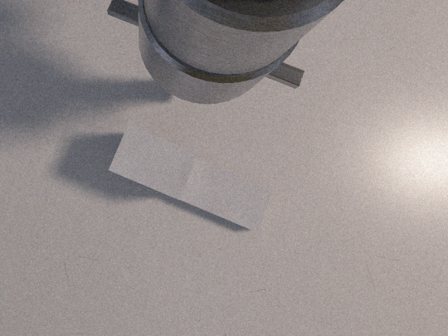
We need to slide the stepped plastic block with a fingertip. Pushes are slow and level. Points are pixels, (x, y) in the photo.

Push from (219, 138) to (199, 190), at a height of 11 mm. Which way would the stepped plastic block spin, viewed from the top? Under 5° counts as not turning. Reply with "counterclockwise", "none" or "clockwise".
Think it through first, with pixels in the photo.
In the photo, it goes mostly down.
The center of mass is at (172, 172).
The push's line passes right of the center of mass.
Pushing down, right of the center of mass, turns it clockwise.
Answer: clockwise
